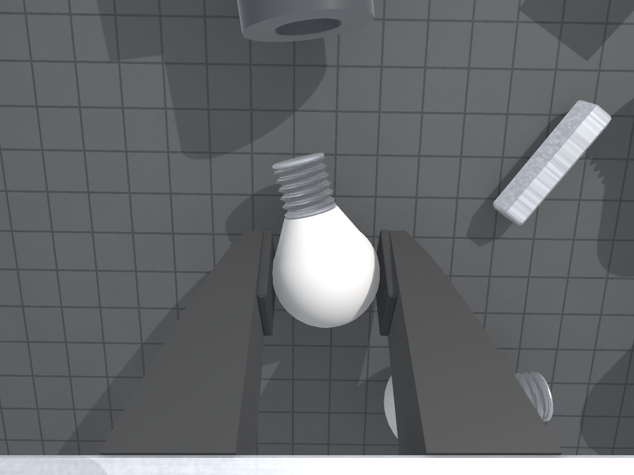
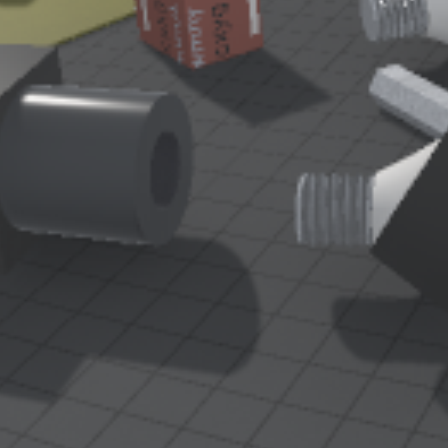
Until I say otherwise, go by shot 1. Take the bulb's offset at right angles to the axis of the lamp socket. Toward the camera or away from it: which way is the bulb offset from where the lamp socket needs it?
Away
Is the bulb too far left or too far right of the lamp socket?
left
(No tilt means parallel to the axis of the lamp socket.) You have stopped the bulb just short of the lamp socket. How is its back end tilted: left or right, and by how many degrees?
Right, 7°
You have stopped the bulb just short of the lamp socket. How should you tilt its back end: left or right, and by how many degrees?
Left, 7°
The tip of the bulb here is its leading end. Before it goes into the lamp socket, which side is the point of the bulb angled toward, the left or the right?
It's angled toward the left.
